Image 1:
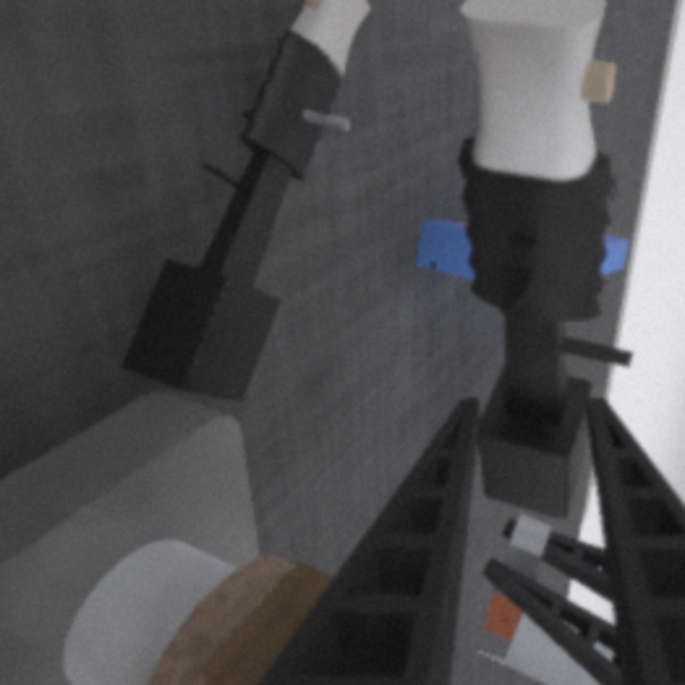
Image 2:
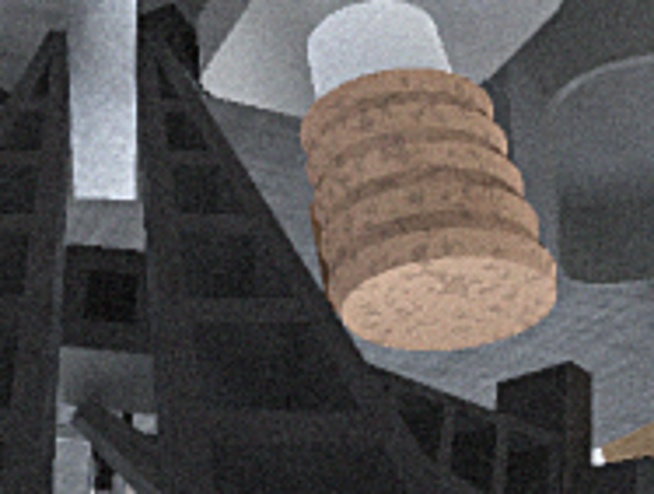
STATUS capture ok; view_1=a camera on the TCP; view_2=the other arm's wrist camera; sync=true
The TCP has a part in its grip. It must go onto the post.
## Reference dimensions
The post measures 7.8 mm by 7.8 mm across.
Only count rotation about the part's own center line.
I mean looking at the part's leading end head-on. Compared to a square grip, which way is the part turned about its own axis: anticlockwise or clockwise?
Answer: Anticlockwise
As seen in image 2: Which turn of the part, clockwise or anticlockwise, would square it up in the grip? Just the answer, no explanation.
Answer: Clockwise
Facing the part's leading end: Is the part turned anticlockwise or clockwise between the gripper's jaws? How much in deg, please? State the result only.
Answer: 18 degrees anticlockwise
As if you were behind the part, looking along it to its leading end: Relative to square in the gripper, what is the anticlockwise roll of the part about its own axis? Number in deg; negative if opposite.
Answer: -18
